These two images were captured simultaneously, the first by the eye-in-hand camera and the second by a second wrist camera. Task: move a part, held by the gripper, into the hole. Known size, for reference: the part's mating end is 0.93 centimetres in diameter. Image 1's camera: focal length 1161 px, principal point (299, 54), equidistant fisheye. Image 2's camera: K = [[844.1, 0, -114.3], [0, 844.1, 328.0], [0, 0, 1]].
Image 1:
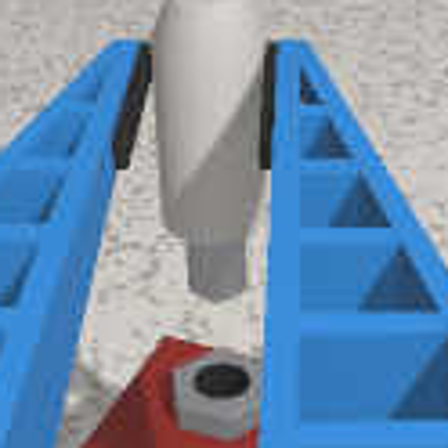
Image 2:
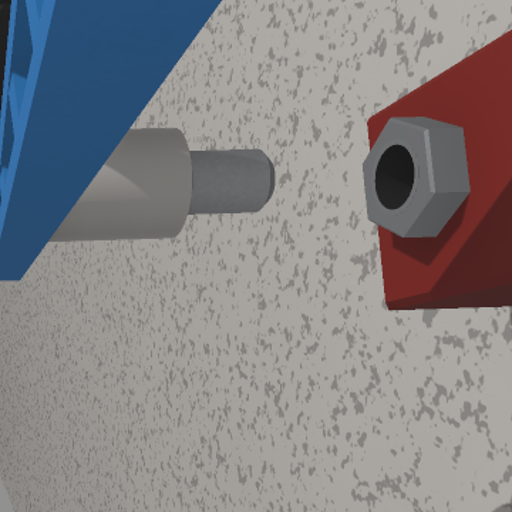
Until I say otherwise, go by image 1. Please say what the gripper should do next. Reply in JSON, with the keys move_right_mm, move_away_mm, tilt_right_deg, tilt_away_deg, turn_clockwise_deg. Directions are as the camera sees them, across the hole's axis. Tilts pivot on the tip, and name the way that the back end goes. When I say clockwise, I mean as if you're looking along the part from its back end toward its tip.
{"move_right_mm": -0.1, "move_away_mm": 0.0, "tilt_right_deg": 0, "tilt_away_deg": 0, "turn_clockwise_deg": 0}
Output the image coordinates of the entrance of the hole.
(221, 381)
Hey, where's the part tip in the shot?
(217, 289)
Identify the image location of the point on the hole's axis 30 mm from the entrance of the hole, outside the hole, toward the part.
(214, 233)
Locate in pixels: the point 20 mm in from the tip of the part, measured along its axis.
(213, 181)
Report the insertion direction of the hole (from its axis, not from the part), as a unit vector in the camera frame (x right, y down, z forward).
[0.00, 0.91, 0.42]
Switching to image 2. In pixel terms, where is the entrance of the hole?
(394, 177)
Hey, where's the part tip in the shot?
(264, 180)
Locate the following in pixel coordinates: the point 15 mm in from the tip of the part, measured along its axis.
(164, 183)
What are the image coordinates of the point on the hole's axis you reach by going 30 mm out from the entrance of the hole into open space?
(194, 183)
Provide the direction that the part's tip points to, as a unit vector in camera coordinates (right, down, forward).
[1.00, -0.03, 0.02]
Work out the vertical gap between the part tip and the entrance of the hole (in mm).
19
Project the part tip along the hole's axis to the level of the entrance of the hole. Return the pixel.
(394, 176)
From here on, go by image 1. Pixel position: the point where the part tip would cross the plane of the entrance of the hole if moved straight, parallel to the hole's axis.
(222, 381)
